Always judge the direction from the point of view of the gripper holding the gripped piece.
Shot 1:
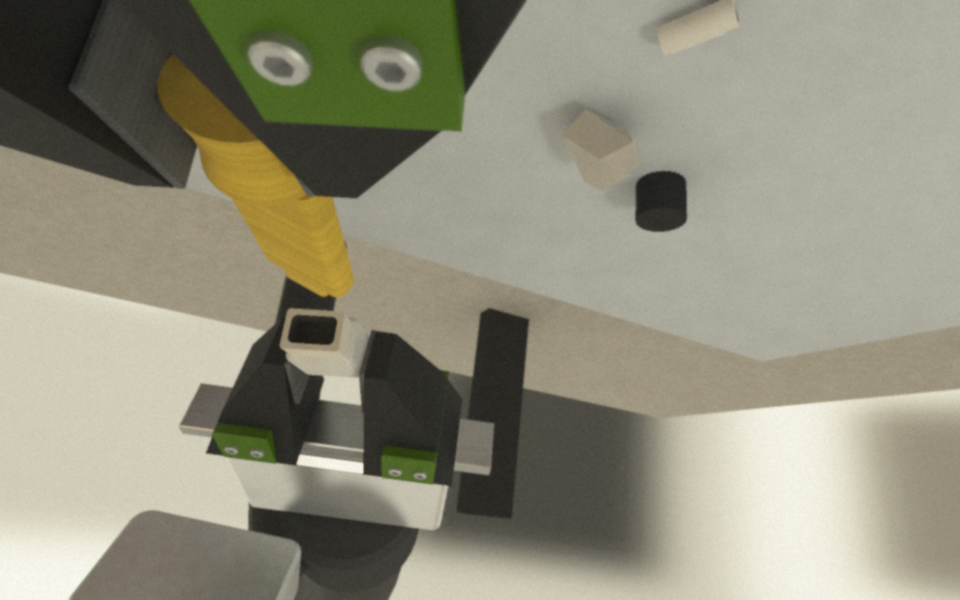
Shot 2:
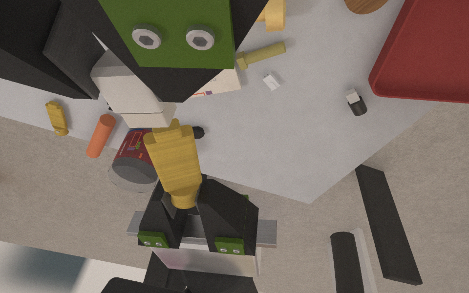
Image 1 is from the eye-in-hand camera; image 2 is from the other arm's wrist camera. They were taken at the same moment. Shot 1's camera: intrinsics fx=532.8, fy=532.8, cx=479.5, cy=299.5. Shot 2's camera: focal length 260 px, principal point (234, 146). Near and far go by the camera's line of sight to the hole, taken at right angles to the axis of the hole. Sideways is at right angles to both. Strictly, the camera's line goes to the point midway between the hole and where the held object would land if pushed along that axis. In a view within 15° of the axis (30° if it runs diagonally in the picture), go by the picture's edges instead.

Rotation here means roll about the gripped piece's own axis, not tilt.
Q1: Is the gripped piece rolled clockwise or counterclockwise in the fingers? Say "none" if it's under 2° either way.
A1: Clockwise
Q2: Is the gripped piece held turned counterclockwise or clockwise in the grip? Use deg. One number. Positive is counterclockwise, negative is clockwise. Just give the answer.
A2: -24
